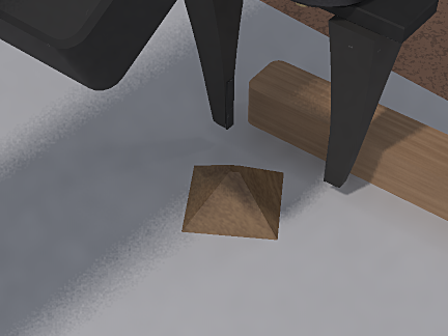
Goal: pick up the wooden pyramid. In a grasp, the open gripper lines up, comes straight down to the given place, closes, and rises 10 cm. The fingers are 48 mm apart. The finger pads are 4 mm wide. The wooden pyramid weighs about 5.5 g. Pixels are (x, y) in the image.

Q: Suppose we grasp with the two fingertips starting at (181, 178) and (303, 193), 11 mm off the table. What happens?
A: It slips out of the fingers as they lift.
